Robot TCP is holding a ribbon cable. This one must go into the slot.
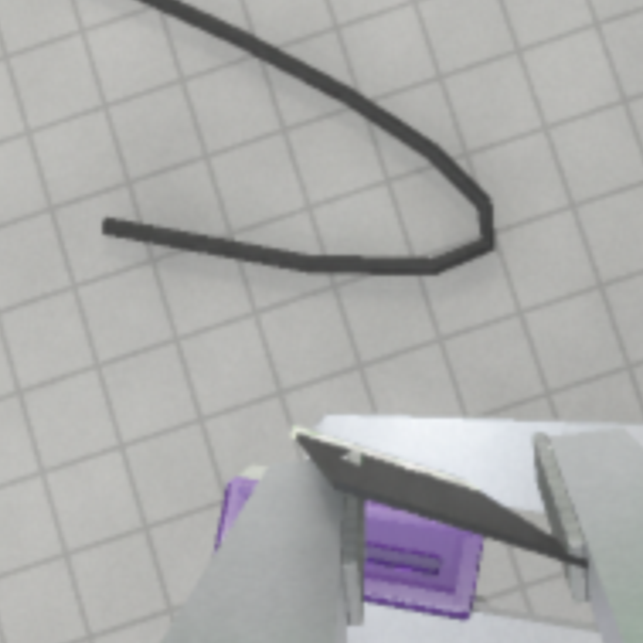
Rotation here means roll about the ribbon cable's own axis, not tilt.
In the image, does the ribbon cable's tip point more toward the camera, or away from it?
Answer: away
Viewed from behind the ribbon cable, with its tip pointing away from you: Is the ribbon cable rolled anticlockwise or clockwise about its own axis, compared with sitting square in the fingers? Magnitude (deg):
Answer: 24° clockwise
